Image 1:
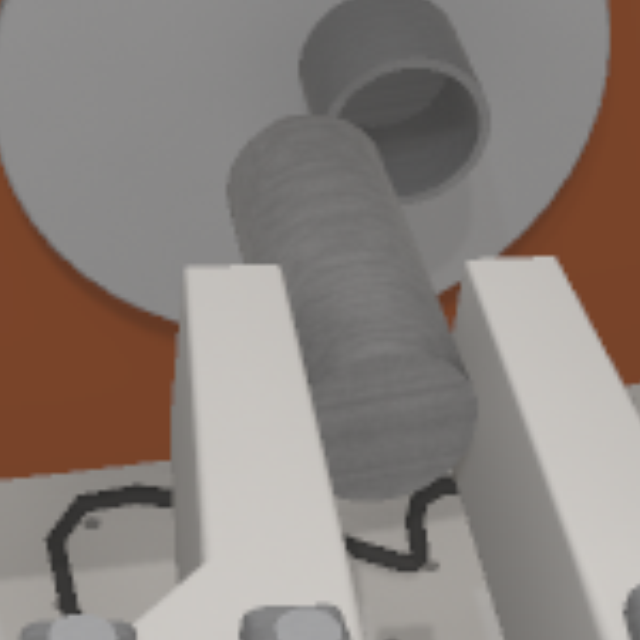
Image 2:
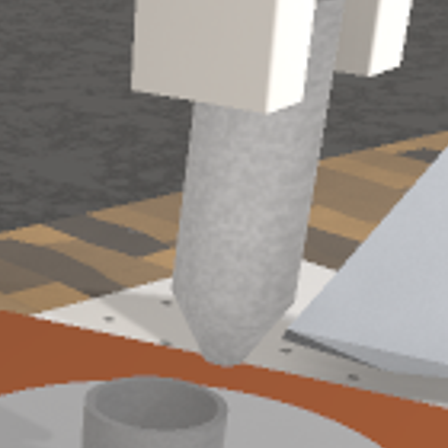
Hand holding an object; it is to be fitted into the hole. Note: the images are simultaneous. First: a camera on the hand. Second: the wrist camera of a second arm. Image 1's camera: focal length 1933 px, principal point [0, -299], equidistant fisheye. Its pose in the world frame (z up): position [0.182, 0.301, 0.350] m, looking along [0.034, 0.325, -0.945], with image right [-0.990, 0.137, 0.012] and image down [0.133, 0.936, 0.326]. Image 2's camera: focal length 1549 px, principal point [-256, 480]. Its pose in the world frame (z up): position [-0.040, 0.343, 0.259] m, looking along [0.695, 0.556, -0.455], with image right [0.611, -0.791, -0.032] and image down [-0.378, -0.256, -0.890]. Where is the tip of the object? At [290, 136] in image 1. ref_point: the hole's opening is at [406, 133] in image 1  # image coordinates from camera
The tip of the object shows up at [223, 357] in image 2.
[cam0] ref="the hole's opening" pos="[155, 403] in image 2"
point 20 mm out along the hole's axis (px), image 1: [443, 234]
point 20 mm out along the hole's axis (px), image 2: [168, 268]
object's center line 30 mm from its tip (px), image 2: [252, 154]
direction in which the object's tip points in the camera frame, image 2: [0.02, 0.87, 0.49]
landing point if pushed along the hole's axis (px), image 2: [220, 378]
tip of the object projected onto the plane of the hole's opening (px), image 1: [286, 121]
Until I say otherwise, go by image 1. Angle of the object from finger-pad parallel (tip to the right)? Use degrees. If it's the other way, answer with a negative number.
-1
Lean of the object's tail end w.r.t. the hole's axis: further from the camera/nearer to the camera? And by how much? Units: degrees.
nearer, 2°
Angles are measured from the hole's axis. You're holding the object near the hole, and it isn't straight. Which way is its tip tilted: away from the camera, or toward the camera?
away
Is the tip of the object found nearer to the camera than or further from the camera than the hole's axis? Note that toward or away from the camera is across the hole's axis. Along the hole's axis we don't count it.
nearer
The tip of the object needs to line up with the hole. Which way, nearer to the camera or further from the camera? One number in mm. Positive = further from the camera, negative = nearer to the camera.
+6.7
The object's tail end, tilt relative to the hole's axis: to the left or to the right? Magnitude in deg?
right, 2°
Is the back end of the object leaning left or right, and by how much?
Right, 2°
